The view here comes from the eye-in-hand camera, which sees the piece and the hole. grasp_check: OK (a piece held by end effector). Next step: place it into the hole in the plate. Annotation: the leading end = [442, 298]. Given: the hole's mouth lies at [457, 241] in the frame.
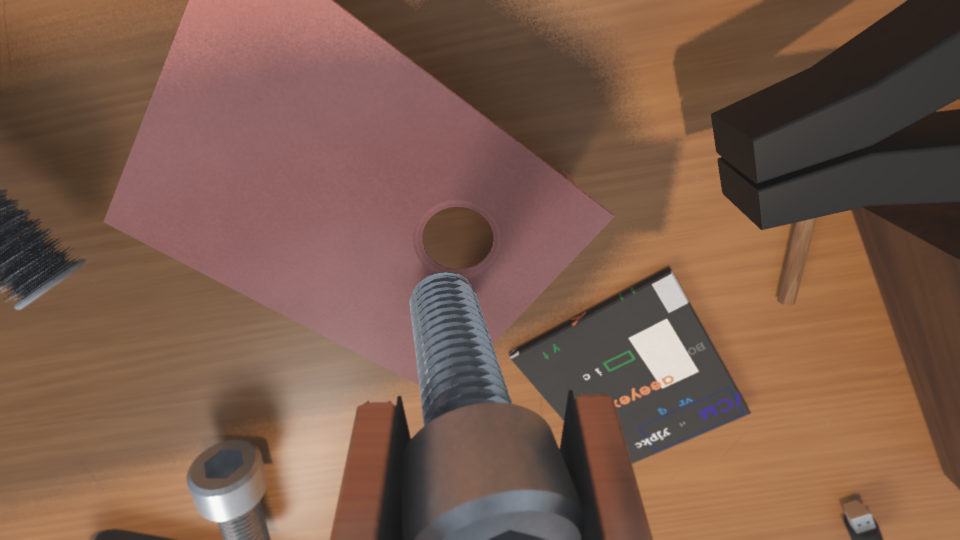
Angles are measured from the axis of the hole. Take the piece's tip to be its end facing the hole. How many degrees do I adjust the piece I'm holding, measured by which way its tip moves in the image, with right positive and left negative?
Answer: 10°

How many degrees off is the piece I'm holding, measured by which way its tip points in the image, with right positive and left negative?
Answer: -10°

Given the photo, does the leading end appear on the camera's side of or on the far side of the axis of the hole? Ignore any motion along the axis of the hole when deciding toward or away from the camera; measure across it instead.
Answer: far side
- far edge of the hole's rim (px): [455, 272]
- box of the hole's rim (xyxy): [422, 208, 493, 272]
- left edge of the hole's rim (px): [421, 238]
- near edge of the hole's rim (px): [460, 208]
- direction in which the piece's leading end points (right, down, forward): [-0.19, -0.50, 0.84]
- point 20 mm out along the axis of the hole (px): [455, 288]
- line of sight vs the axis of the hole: 27 degrees
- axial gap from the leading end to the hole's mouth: 2.4 mm
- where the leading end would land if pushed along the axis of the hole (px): [443, 292]
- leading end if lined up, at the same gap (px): [457, 246]
